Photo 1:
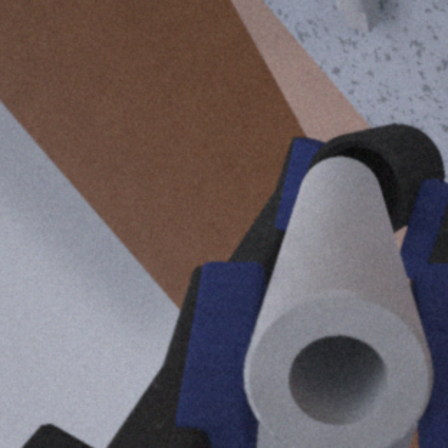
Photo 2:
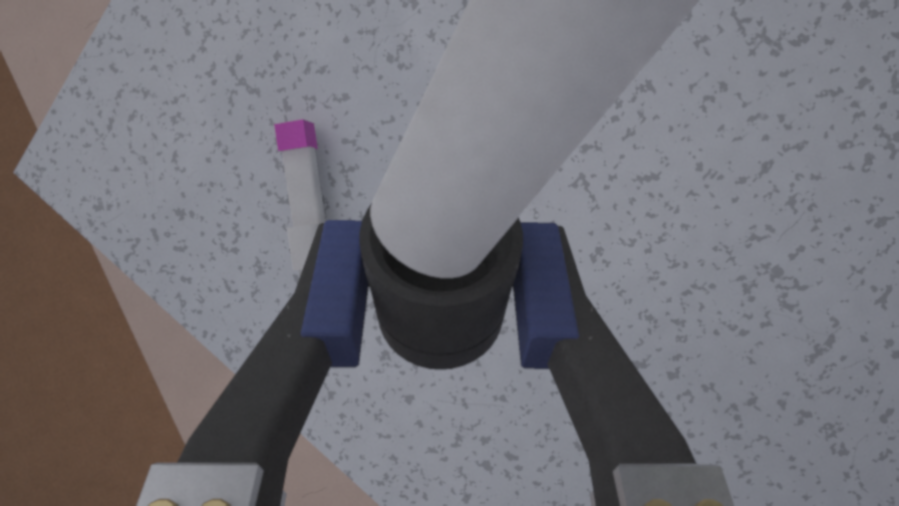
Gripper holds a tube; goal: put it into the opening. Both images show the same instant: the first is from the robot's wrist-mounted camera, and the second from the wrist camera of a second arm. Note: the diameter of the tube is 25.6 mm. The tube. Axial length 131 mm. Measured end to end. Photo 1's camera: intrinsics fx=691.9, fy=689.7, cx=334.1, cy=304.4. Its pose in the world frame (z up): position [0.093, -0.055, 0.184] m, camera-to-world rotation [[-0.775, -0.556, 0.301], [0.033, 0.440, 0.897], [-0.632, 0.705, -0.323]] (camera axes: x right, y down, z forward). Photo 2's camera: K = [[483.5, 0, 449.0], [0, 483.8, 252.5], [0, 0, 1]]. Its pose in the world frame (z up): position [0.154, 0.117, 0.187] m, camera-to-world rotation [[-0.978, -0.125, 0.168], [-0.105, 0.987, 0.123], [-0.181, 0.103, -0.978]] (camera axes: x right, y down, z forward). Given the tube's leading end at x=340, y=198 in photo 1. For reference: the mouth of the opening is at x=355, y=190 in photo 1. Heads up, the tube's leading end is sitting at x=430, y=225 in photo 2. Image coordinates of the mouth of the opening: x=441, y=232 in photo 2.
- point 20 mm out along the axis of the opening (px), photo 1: x=327, y=202
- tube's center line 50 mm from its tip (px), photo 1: x=339, y=236
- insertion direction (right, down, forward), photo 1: [0.43, -0.30, 0.85]
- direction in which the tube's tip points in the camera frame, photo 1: [0.01, -0.33, 0.94]
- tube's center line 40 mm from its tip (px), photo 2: x=537, y=59
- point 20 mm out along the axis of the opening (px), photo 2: x=442, y=169
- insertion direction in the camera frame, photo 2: [-0.02, 0.54, 0.84]
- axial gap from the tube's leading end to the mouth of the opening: 6 mm
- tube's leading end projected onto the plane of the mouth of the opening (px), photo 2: x=430, y=240
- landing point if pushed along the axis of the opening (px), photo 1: x=347, y=195
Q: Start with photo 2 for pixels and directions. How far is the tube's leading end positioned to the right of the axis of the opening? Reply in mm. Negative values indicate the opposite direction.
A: -2
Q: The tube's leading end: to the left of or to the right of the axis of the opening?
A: left
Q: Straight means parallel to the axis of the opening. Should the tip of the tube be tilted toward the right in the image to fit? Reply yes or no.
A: yes
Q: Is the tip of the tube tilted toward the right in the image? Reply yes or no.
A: no
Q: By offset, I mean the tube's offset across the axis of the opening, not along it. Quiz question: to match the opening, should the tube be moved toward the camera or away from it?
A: Away from it
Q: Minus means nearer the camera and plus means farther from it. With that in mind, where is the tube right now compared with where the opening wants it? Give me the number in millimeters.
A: -2 mm
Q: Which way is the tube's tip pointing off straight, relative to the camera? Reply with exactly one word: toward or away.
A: toward
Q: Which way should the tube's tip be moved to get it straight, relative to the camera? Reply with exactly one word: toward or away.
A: away
